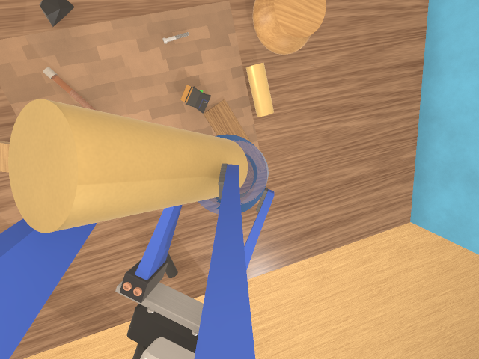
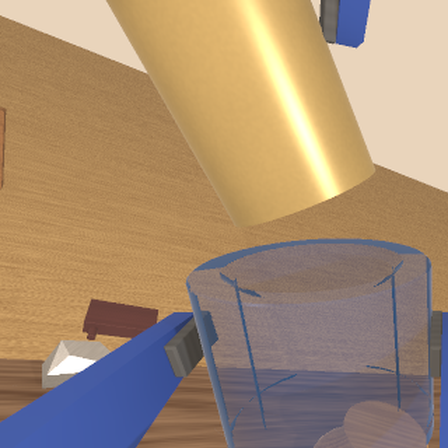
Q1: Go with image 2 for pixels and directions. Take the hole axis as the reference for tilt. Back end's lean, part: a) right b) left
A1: b
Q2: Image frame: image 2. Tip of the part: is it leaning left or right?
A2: Right.
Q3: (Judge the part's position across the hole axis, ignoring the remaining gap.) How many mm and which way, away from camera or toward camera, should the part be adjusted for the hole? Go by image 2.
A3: 5 mm toward the camera.
